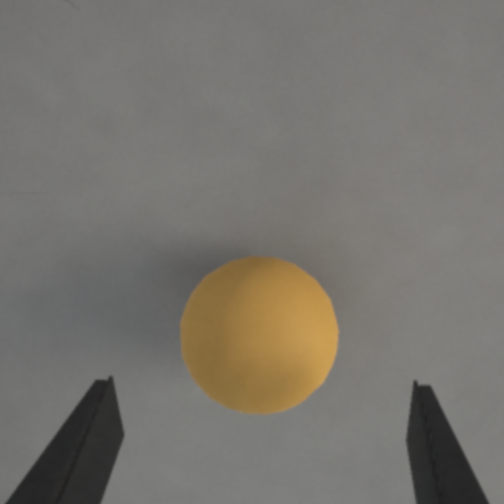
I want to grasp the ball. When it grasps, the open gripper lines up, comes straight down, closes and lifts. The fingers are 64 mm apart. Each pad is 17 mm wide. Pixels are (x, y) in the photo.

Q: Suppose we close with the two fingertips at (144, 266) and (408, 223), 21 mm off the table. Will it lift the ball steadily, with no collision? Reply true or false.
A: false
